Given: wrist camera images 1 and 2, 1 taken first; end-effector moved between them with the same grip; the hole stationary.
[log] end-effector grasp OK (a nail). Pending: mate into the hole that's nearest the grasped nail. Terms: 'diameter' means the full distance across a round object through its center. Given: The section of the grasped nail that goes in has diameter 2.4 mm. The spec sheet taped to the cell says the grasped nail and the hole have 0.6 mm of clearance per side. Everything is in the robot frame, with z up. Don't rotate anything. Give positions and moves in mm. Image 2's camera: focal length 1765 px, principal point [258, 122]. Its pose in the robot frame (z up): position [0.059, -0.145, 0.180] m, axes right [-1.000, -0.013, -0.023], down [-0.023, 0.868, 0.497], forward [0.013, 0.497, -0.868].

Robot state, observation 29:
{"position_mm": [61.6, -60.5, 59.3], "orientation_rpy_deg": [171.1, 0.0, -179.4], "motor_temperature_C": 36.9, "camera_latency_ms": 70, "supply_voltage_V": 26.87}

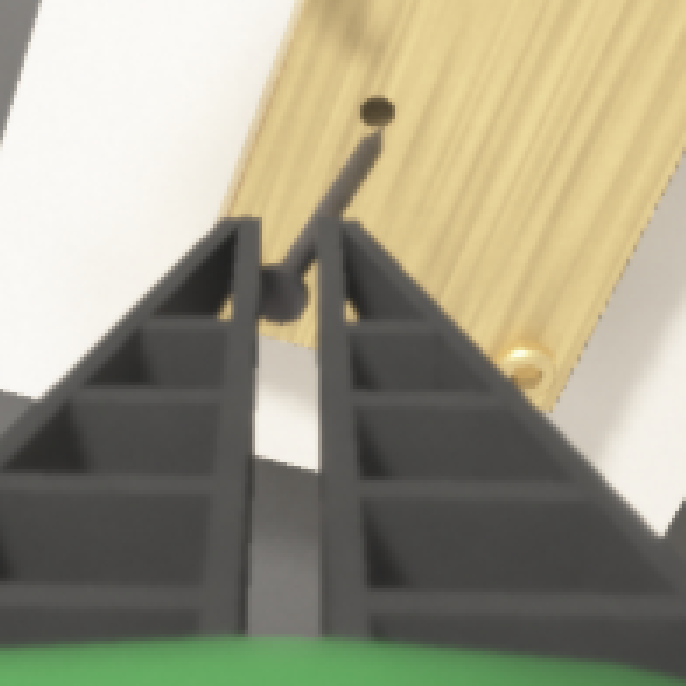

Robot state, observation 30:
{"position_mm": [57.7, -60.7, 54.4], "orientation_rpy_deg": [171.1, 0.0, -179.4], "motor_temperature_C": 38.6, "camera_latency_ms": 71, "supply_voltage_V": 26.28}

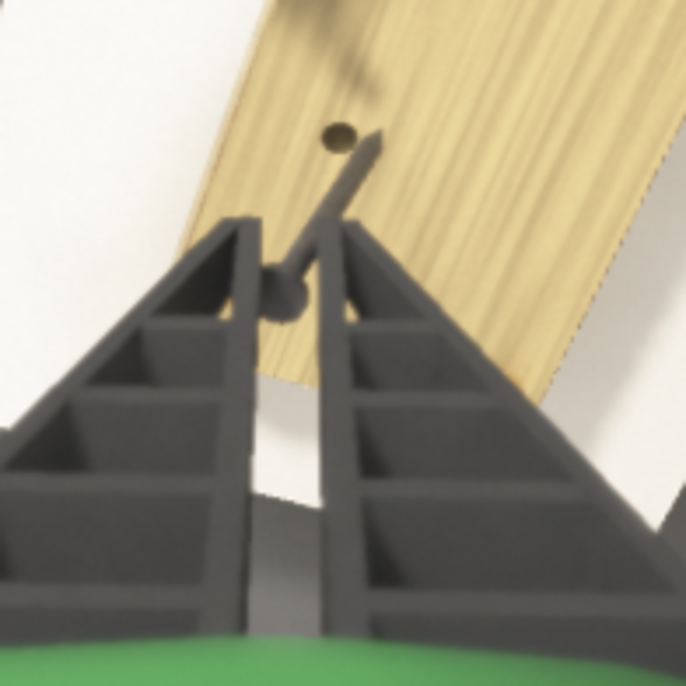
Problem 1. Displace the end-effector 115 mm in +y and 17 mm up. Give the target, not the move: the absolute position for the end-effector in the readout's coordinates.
[57.7, 54.3, 71.4]
